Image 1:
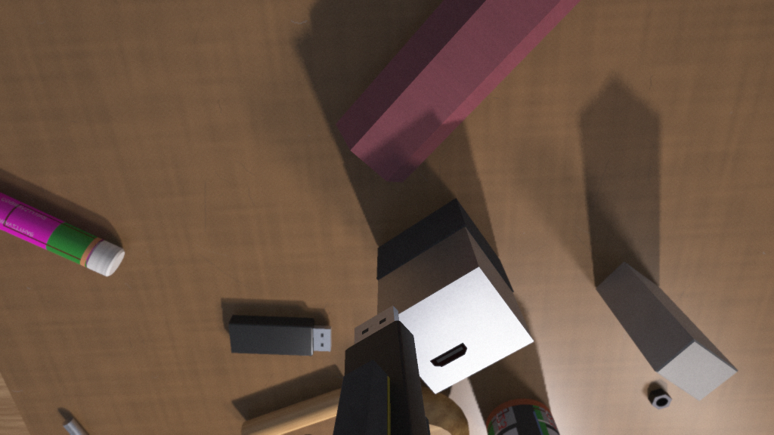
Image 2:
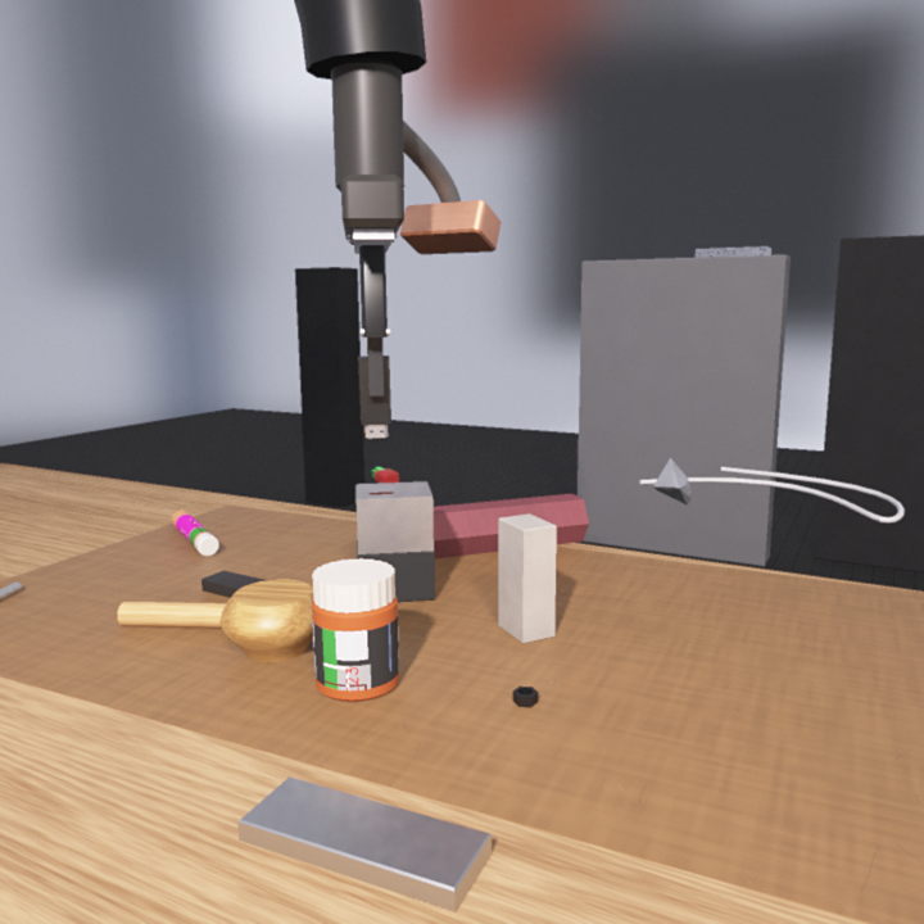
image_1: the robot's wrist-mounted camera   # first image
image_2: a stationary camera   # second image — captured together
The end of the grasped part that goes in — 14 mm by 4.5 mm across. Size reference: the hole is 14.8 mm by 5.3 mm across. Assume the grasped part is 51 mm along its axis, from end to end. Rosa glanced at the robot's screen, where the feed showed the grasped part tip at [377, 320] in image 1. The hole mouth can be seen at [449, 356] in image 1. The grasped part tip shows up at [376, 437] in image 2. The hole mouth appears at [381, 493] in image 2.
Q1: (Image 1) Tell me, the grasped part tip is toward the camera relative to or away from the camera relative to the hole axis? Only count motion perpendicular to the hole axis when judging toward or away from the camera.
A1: toward
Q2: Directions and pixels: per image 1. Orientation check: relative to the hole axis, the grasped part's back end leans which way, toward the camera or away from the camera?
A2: away
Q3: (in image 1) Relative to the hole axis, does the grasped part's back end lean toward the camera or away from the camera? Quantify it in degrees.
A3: 6 degrees away
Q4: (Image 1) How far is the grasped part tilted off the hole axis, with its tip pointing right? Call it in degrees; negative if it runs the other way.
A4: -3
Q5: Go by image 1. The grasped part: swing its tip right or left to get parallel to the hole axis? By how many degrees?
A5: 3 degrees right
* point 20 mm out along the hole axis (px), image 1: [456, 395]
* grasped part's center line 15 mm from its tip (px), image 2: [375, 413]
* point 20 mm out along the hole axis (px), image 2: [380, 459]
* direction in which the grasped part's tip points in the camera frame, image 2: [0.00, 0.95, 0.30]
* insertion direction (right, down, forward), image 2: [0.01, 0.98, 0.20]
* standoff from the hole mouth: 26 mm
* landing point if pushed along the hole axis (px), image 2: [378, 477]
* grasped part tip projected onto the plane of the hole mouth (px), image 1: [379, 275]
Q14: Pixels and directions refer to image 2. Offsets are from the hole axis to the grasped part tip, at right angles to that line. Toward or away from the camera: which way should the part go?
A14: Toward the camera
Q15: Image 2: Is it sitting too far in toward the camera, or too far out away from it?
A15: Too far out away from it
